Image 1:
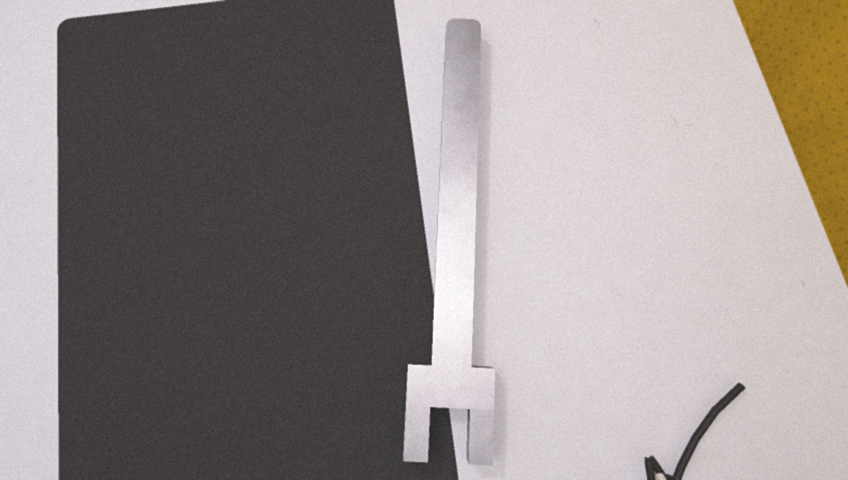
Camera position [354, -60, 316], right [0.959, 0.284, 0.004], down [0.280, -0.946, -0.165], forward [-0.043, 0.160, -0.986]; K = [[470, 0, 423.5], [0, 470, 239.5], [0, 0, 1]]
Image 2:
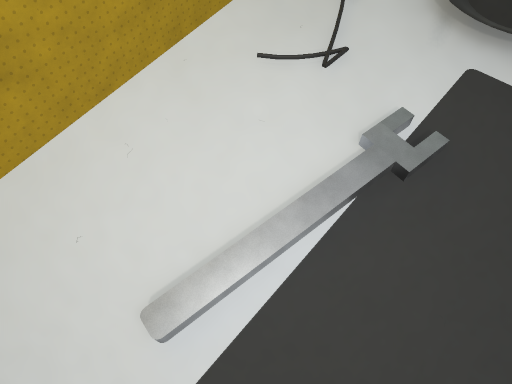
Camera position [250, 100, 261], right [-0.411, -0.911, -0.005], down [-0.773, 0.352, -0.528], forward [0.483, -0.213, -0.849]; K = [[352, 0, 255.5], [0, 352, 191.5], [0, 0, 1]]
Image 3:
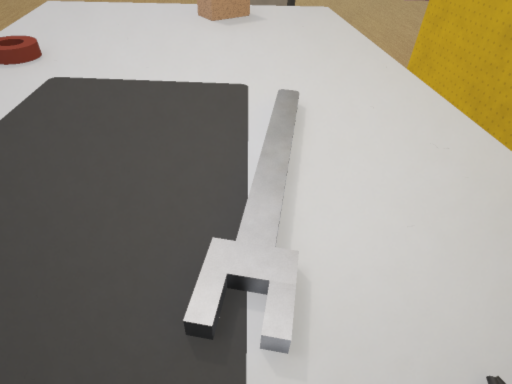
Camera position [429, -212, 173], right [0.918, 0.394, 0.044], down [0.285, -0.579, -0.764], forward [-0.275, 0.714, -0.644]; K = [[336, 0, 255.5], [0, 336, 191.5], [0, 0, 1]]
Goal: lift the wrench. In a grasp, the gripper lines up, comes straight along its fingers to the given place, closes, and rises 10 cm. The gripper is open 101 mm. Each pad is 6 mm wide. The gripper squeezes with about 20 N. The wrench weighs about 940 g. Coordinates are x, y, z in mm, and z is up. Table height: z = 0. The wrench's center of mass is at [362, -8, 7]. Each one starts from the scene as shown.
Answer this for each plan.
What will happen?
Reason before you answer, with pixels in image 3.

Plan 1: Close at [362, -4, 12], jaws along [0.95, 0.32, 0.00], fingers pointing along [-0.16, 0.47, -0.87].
Open fingertips: [210, 166] and [336, 176]
Their height above the table: 12 mm
Way in: clear.
The fingers overlap it by 4 mm from their tips.
Width at the pads: 25 mm
Once gripped, the pads press on it about 5° from head-on.
Weight: about 940 g
Center of mass: [270, 178]
The pads can hold that.
Answer: It's held firmly, and lifts cleanly.

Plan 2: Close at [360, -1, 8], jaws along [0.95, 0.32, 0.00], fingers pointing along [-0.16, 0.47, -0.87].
Open fingertips: [210, 167] and [333, 177]
Their height above the table: 8 mm
Way in: clear.
The fingers overlap it by 9 mm from their tips.
Width at the pads: 25 mm
Once gripped, the pads press on it about 5° from head-on.
Weight: about 940 g
Center of mass: [270, 178]
The pads can hold that.
Answer: It's held firmly, and lifts cleanly.

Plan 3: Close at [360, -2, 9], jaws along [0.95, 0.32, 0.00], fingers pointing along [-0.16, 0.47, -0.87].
Open fingertips: [210, 167] and [333, 178]
Their height above the table: 9 mm
Way in: clear.
The fingers overlap it by 8 mm from their tips.
Width at the pads: 25 mm
Once gripped, the pads press on it about 5° from head-on.
Weight: about 940 g
Center of mass: [270, 178]
The pads can hold that.
Answer: It's held firmly, and lifts cleanly.

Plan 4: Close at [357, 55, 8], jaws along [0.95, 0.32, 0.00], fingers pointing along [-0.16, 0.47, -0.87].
Open fingertips: [236, 135] and [344, 144]
Their height above the table: 8 mm
Way in: clear.
The fingers overlap it by 9 mm from their tips.
Width at the pads: 26 mm
Once gripped, the pads press on it about 10° from head-on.
Weight: about 940 g
Center of mass: [270, 178]
That's more twist than the pads can resist.
Answer: It swings in the fingers, since they grip too far from its center of mass.

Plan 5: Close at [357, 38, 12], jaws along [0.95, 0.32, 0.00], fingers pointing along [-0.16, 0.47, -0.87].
Open fingertips: [228, 140] and [340, 149]
Their height above the table: 12 mm
Way in: clear.
The fingers overlap it by 5 mm from their tips.
Width at the pads: 25 mm
Once gripped, the pads press on it about 5° from head-on.
Weight: about 940 g
Center of mass: [270, 178]
That's more twist than the pads can resist.
Answer: It swings in the fingers, since they grip too far from its center of mass.
